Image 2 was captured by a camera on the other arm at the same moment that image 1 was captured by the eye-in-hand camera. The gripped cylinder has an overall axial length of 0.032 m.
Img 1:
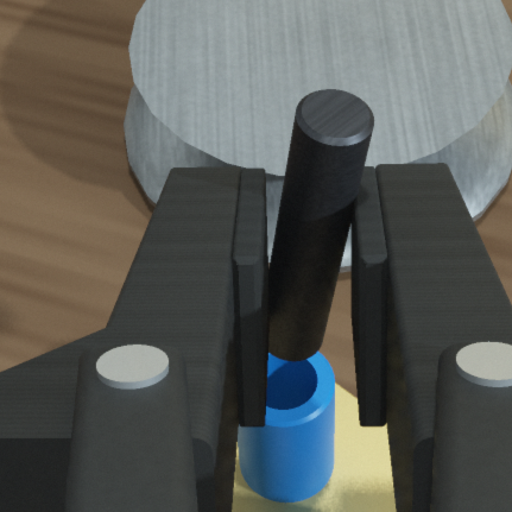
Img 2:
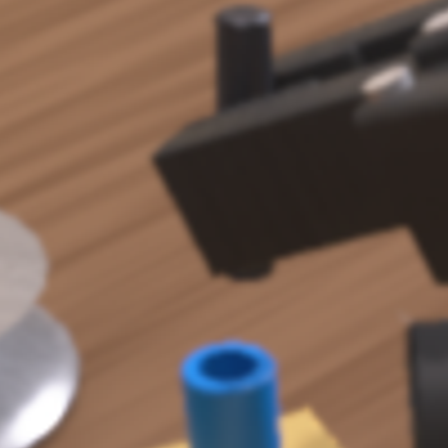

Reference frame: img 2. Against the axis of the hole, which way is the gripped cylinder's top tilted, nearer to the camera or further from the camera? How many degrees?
further, 7 deg

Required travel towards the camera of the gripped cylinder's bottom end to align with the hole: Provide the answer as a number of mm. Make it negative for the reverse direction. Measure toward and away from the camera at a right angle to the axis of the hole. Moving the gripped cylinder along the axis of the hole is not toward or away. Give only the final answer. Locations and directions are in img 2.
-1
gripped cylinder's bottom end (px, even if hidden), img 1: x=290, y=336
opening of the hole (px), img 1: x=283, y=380
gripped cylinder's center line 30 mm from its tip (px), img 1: x=332, y=127
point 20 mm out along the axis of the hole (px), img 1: x=278, y=265
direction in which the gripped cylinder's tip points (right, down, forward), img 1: [-0.08, 0.66, 0.75]
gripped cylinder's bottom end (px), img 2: x=246, y=273
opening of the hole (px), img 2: x=227, y=365
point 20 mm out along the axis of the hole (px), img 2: x=213, y=216
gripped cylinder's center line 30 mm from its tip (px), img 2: x=243, y=26
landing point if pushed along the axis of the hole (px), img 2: x=254, y=366
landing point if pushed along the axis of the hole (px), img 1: x=292, y=404

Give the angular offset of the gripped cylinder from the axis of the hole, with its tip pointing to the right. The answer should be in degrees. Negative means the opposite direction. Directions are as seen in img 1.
-8
